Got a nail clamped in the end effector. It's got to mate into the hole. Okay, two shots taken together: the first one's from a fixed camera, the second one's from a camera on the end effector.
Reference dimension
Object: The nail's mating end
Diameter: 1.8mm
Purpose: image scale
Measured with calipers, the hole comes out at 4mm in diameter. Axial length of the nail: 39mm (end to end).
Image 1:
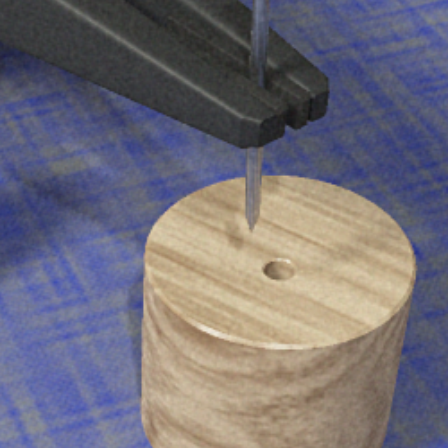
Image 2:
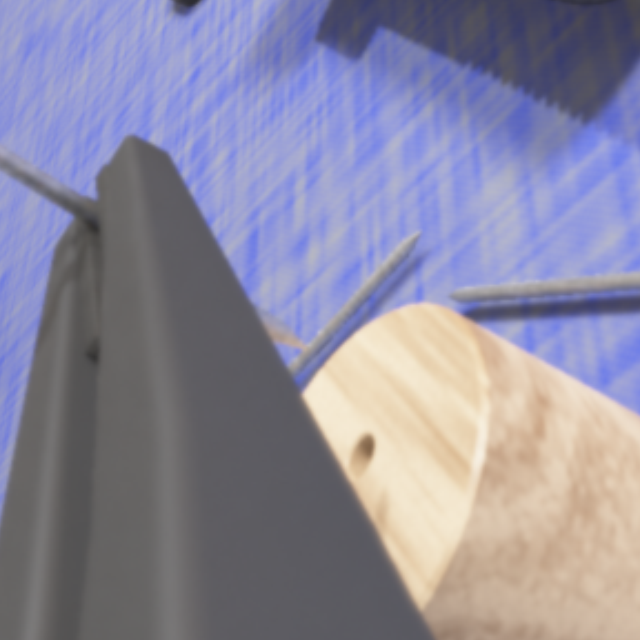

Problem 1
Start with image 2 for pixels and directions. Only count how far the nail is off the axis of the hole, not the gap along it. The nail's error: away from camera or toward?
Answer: Toward the camera.
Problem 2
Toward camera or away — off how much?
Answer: 2.2 mm toward the camera.
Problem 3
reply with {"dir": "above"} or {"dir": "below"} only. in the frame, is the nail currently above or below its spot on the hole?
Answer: {"dir": "above"}
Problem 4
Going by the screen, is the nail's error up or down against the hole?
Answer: The error is up on the screen.
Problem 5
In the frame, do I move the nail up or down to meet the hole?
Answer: down
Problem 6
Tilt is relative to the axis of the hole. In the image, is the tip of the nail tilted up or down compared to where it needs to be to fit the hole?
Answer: down
